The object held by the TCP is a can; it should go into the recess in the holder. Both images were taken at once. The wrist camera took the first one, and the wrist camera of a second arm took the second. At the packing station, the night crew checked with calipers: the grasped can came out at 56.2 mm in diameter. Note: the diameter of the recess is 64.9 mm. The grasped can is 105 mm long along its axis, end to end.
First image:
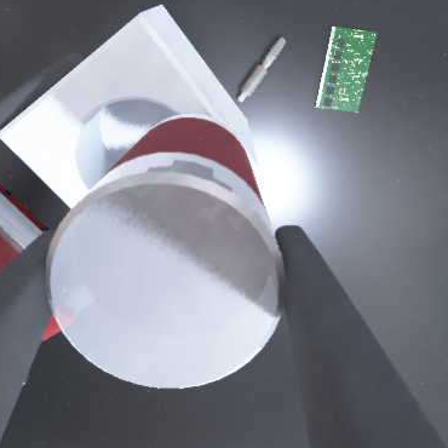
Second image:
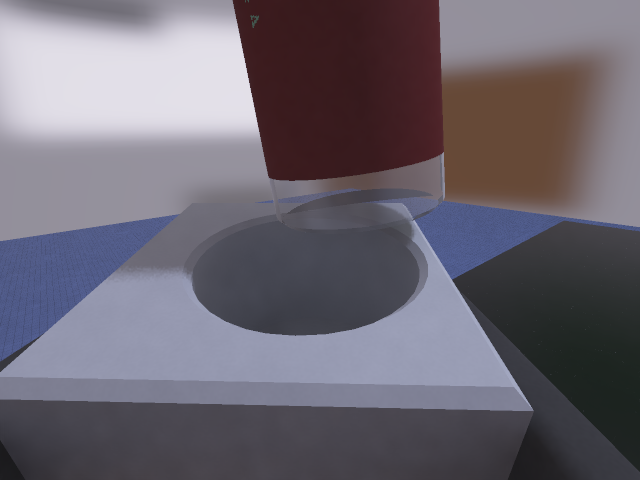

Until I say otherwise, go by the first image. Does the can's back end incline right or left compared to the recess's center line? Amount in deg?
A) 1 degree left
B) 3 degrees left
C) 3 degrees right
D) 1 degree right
B
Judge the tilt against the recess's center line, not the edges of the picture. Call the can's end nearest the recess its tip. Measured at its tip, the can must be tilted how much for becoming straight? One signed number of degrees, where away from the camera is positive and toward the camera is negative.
-10°
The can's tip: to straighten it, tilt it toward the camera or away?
Toward, by 10°.
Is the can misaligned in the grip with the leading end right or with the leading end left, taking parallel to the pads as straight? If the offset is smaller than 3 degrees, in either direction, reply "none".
none
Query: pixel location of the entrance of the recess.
(138, 163)
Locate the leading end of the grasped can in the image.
(191, 170)
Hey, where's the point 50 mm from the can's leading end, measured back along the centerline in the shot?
(183, 207)
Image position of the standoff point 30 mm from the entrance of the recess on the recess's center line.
(126, 192)
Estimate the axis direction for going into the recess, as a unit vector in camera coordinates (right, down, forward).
[0.03, -0.40, 0.92]
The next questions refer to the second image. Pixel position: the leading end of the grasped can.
(358, 206)
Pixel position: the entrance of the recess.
(306, 253)
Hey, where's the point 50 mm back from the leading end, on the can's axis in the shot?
(338, 45)
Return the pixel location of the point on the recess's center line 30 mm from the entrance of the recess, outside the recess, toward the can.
(303, 150)
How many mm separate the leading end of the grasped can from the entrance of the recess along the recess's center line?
6.7 mm
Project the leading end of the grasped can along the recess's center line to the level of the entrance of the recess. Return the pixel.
(357, 224)
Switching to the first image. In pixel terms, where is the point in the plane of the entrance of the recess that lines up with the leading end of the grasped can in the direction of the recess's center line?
(192, 164)
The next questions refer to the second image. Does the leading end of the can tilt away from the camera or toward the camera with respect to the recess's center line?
Toward
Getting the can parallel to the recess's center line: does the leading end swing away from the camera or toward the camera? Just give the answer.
Away
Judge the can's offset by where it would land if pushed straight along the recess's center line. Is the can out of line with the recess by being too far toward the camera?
No
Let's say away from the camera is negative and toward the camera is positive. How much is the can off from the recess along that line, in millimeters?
-21.8 mm
